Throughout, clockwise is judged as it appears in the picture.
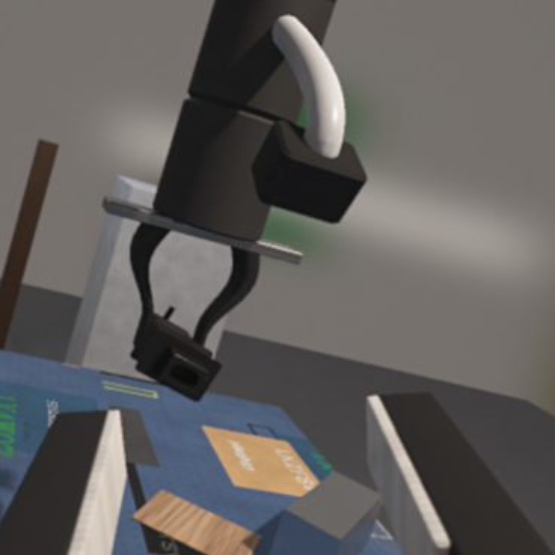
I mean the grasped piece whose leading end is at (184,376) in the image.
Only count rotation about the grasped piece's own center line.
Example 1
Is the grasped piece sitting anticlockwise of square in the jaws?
No
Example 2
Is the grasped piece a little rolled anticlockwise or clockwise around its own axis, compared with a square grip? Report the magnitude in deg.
Clockwise, 16°
